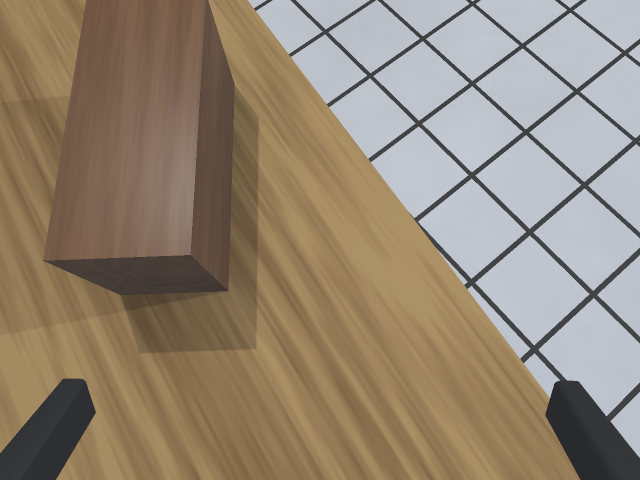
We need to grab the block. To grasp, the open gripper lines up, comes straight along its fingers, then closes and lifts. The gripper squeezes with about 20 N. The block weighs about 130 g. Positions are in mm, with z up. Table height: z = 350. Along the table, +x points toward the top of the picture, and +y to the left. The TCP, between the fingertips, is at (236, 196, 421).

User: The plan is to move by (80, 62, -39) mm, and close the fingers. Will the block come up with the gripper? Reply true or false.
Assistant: true

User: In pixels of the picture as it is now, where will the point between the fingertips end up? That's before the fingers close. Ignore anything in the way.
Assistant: (149, 162)

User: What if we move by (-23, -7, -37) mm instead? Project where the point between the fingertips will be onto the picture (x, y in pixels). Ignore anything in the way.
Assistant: (345, 479)

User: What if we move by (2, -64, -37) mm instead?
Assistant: (534, 390)

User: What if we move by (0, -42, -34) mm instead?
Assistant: (463, 396)

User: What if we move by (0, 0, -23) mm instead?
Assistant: (319, 396)

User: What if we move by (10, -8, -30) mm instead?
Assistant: (347, 359)

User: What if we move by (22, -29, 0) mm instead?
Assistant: (441, 300)
